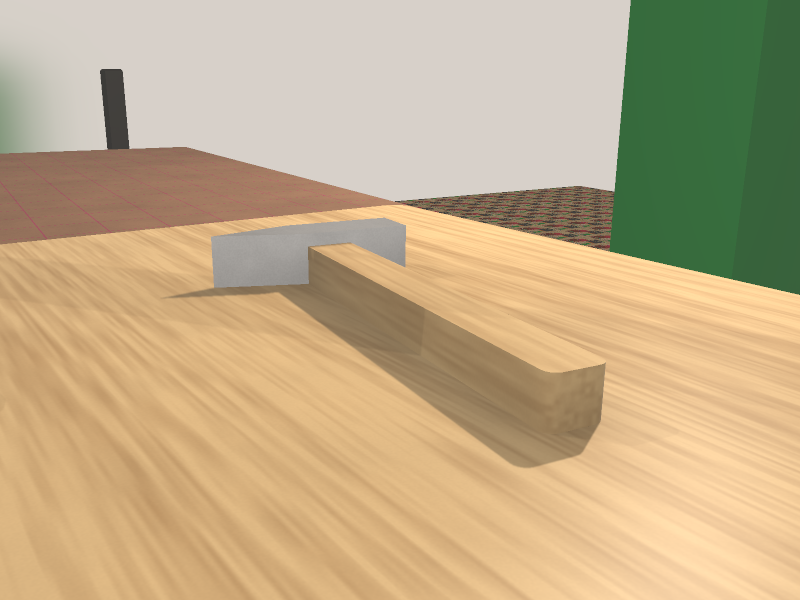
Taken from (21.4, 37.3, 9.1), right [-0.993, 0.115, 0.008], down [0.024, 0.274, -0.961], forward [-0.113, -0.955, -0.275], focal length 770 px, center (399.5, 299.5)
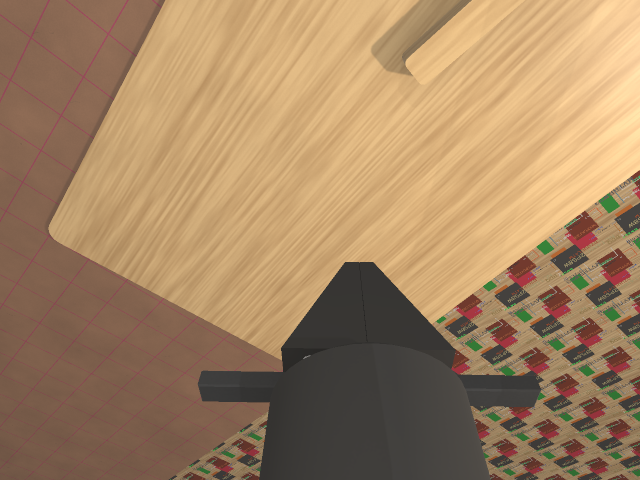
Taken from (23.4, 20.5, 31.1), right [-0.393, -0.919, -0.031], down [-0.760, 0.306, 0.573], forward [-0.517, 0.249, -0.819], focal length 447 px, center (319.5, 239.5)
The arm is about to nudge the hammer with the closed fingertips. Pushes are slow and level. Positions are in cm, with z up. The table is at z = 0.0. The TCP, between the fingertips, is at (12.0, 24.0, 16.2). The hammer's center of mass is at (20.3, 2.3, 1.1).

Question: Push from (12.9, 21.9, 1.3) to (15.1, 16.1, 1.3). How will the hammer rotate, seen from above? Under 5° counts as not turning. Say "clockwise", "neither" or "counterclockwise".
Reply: neither
